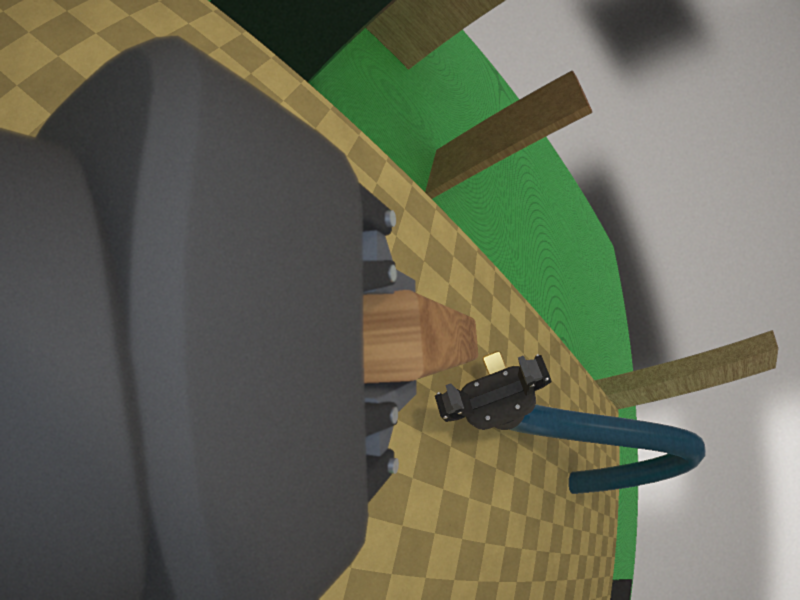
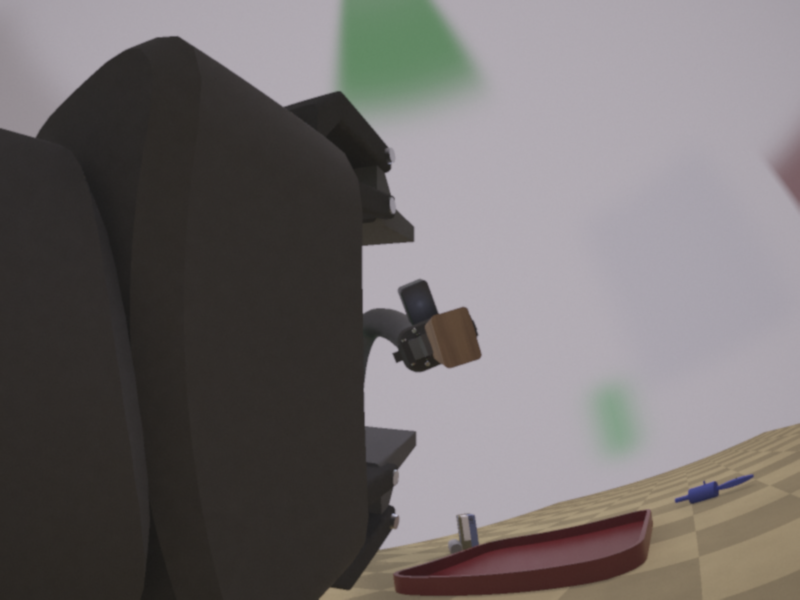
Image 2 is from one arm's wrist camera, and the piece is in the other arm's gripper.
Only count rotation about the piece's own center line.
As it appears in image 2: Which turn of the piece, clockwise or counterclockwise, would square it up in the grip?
counterclockwise
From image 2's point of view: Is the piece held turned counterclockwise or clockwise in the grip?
clockwise
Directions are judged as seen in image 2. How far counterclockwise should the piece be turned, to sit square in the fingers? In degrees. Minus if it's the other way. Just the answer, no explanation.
5.3
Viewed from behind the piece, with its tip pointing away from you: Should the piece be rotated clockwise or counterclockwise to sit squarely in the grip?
clockwise
